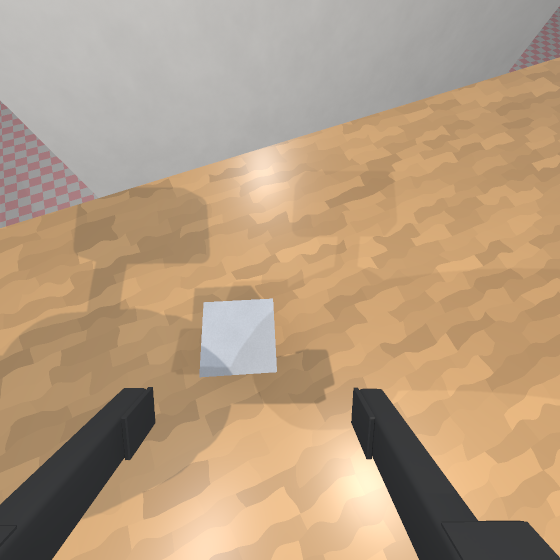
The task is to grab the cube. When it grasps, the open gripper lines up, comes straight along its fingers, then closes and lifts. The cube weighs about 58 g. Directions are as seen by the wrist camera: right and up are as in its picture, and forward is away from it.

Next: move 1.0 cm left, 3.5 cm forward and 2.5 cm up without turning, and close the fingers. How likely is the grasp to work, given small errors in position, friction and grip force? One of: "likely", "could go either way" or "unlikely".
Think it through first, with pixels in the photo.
Open fingertips: (167, 336) and (319, 337)
Their height above the table: 1.7 cm
Way in: clear.
The fingers overlap it by 3.2 cm from their tips.
Width at the pads: 4.1 cm
Once gripped, the pads press on it head-on.
Weight: about 58 g
Center of mass: (243, 340)
The pads can hold that.
Answer: likely
